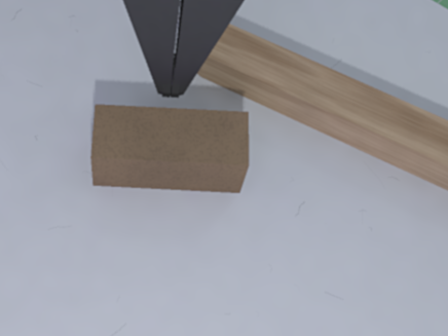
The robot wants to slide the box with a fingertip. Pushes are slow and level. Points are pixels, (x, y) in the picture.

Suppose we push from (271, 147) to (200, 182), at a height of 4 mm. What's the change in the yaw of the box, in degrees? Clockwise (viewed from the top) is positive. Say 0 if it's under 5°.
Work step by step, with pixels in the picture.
In the picture, it goes mostly left.
The center of mass is at (168, 149). Projected to the push's height, it's at (167, 160).
The push's line passes below the center of mass.
Pushing left, below the center of mass, turns it clockwise.
Answer: 12
